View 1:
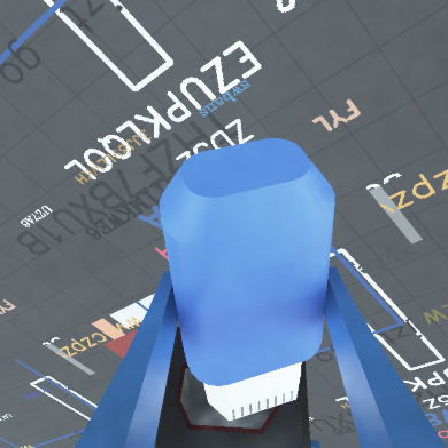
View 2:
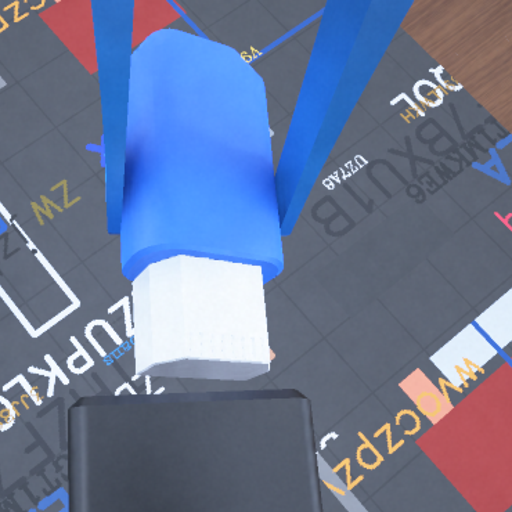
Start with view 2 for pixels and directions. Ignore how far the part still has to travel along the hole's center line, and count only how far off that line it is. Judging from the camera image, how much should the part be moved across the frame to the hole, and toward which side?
5.6 mm toward the left
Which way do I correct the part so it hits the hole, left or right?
left
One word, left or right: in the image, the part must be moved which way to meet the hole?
left
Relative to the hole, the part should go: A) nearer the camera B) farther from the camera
A
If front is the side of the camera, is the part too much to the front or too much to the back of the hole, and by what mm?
Too much to the back, 1.0 mm.
